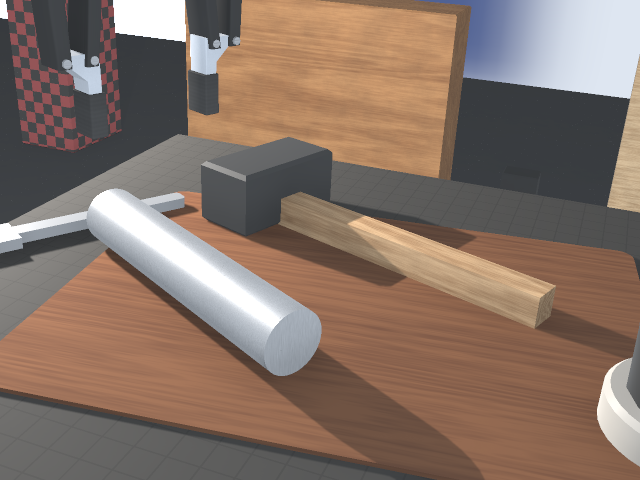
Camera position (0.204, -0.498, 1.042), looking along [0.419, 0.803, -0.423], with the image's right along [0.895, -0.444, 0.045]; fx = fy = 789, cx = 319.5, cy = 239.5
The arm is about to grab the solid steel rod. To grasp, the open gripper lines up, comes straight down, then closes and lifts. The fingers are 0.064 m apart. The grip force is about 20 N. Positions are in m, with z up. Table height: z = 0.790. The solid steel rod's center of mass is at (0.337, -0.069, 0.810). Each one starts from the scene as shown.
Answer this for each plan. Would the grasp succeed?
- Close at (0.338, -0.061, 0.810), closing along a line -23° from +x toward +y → No.
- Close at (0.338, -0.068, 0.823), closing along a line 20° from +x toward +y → No.
